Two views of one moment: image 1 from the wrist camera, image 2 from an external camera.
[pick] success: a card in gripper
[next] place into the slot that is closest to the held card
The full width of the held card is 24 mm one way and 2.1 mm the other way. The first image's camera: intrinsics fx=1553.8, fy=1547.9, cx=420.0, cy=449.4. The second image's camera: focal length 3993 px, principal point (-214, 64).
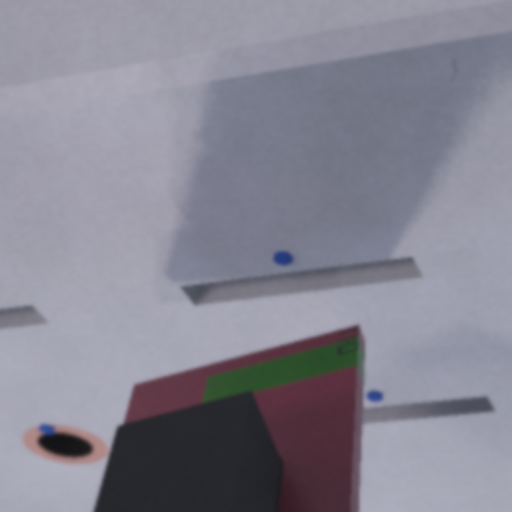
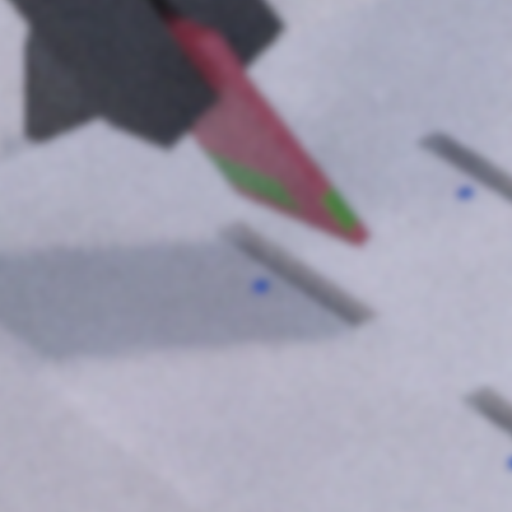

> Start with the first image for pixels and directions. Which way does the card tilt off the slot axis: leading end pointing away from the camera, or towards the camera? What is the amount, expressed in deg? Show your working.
If it were straight, the card would be seen about 60° from end-on
It's seen about 31° from end-on
Its back end leans 60 - 31 = 29° towards the camera, so its leading end points away from the camera
Final answer: 29° away

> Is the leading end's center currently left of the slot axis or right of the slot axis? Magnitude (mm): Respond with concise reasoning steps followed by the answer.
Leading end at (248, 362), slot at (300, 282)
Gap along the axis ≈ 9.9 mm
Pushed straight in, it lands at (259, 280)
Its miss has a component of 40.2 px left
Scale that way ≈ 9.71 px/mm
Offset = 40.2 / 9.71 = 4.1 mm
Final answer: 4.1 mm left

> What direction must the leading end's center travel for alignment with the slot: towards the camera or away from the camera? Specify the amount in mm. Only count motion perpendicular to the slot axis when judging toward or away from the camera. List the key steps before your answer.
The first image: leading end at (248, 362), slot at (300, 282)
The second image: leading end at (304, 215), slot at (295, 272)
Let g be the gap along the axis, d the offset away from the first image's camera, and s the offset to the right in the first image
s ≈ -4.1 mm
In the first image it looks 8.6 mm out along the axis: 0.84 g + 0.55 d + 0.01 s = 8.6
In the second image it looks 1.4 mm across the axis (right is positive): 0.99 d - 0.17 s = 1.4
Solving: g = 9.8 mm, d = 0.7 mm
Final answer: 0.7 mm towards
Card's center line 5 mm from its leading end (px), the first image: (244, 388)
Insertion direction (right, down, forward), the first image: [0.06, -0.89, 0.46]
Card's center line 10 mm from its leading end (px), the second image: (256, 154)
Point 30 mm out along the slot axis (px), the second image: (280, 39)
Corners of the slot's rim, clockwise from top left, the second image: (212, 231), (239, 219), (381, 314), (353, 327)
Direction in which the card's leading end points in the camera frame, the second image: [0.58, 0.68, 0.45]
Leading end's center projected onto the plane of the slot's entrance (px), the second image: (309, 291)
